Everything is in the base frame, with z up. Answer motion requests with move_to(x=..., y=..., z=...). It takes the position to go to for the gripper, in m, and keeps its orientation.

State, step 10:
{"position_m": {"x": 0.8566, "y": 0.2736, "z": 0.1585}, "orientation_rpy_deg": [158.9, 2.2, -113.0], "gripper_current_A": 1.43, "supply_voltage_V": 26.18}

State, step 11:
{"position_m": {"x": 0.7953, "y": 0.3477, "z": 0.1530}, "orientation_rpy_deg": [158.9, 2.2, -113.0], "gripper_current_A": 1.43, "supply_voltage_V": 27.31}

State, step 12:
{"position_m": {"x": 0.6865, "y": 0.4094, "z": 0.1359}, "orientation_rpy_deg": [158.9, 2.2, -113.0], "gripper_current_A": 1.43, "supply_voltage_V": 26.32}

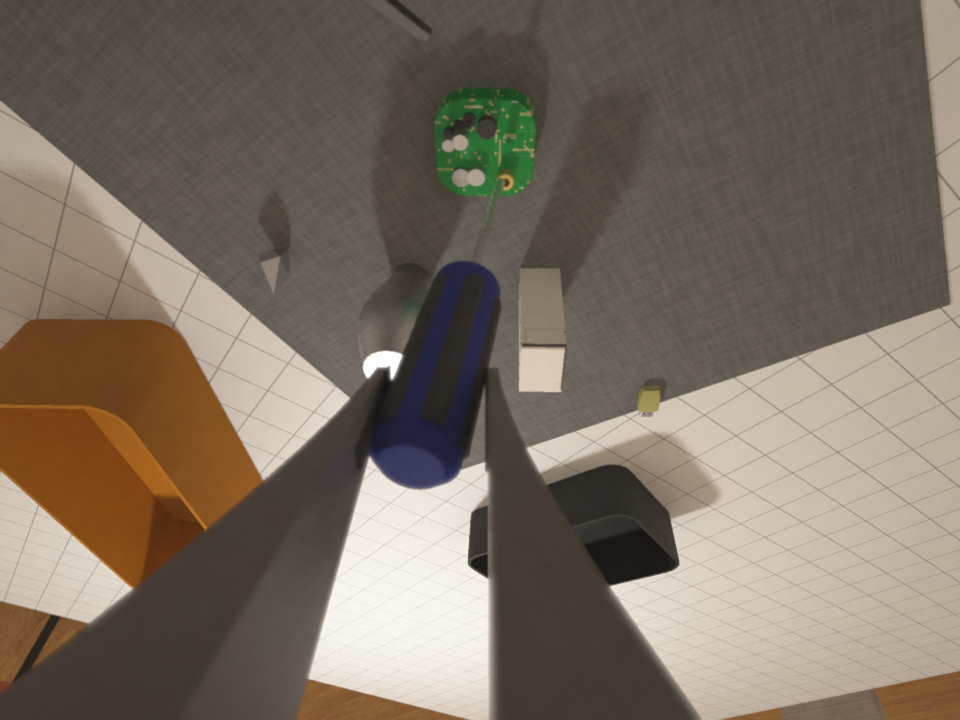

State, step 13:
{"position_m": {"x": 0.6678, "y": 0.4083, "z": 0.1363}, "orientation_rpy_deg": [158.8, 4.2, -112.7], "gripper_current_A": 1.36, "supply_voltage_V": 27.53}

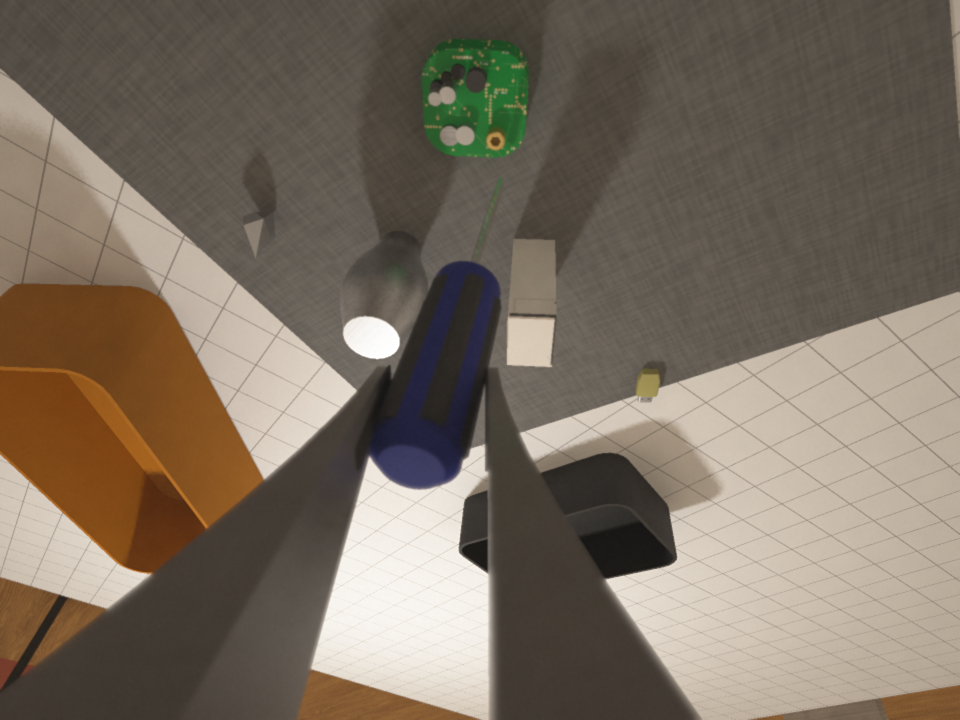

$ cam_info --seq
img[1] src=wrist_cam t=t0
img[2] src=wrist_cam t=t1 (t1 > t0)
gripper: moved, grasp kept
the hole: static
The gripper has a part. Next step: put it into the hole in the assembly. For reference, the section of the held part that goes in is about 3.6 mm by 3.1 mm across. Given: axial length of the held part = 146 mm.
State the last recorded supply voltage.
27.53 V

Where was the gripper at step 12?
{"x": 0.6865, "y": 0.4094, "z": 0.1359}
